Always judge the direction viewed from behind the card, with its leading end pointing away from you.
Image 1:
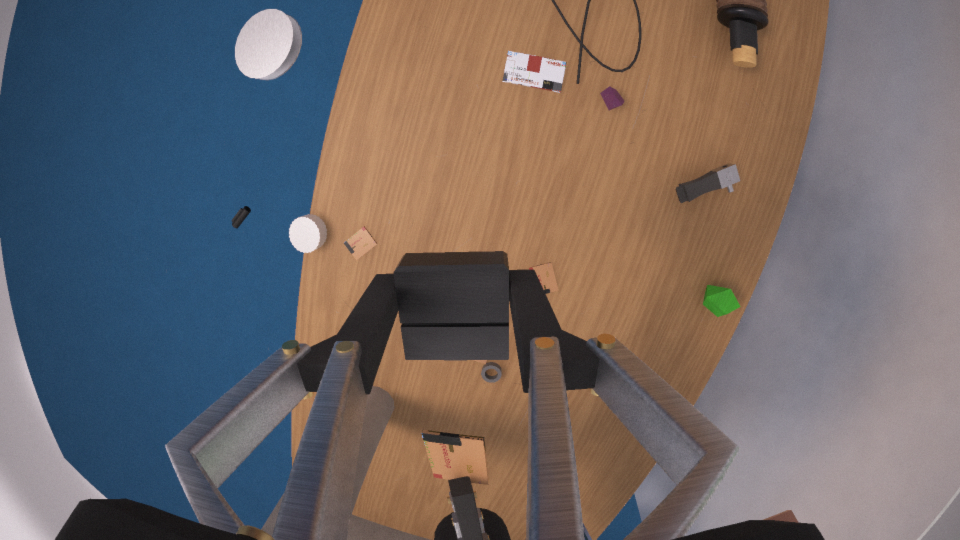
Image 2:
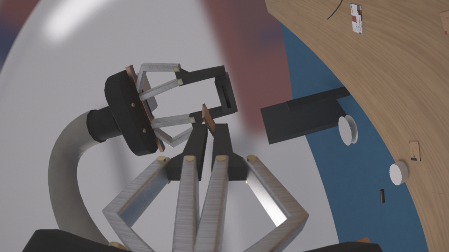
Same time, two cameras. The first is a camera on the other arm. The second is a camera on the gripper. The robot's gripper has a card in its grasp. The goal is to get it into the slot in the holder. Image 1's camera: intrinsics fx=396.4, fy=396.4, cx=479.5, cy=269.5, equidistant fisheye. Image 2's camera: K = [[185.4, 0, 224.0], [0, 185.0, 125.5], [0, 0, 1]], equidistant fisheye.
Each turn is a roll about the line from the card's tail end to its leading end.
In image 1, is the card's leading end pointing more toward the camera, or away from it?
toward
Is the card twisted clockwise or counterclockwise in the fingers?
counterclockwise
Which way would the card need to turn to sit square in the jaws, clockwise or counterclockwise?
clockwise
